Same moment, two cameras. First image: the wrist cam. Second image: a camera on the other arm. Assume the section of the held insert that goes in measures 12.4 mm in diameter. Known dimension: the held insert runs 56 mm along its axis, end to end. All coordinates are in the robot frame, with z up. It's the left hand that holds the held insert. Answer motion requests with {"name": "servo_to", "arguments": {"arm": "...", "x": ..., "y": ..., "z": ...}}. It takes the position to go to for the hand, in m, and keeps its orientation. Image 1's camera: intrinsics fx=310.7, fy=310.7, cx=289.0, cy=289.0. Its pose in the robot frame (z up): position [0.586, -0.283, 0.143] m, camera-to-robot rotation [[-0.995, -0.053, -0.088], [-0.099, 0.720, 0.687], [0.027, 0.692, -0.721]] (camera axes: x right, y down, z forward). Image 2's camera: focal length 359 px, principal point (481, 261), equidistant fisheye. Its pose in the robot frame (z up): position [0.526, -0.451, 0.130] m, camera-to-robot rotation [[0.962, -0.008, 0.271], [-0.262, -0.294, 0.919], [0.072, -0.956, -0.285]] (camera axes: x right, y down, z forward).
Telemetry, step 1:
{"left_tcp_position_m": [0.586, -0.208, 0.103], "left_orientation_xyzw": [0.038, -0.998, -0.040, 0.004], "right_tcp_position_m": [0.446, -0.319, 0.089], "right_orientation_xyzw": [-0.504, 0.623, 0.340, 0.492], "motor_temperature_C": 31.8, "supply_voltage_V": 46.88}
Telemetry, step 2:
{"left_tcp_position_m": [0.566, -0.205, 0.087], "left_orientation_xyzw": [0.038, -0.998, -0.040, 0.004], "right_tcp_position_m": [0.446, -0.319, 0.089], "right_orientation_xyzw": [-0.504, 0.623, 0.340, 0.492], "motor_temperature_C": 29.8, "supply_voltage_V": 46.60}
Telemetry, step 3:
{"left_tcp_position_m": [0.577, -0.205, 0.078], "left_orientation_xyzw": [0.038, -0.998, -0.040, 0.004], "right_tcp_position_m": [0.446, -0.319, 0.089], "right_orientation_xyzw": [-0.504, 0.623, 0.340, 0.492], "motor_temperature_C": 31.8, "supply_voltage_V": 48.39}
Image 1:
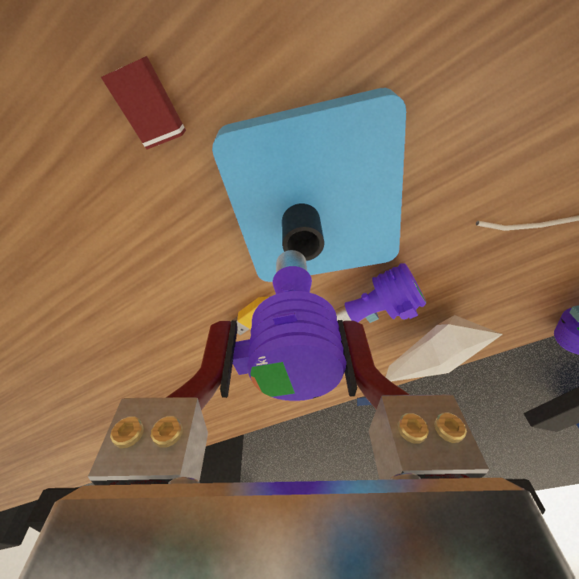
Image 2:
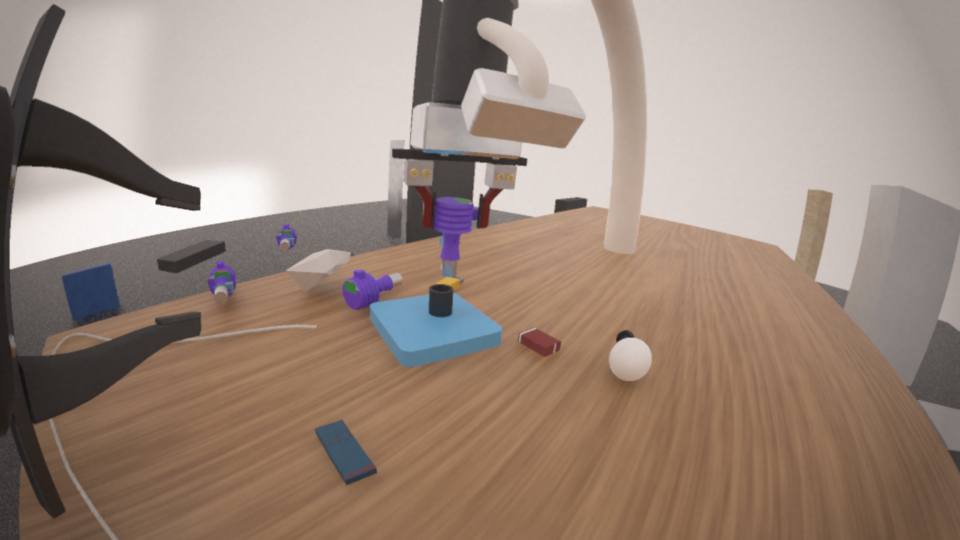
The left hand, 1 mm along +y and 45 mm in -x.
{"name": "servo_to", "arguments": {"arm": "left", "x": 0.532, "y": -0.204, "z": 0.078}}
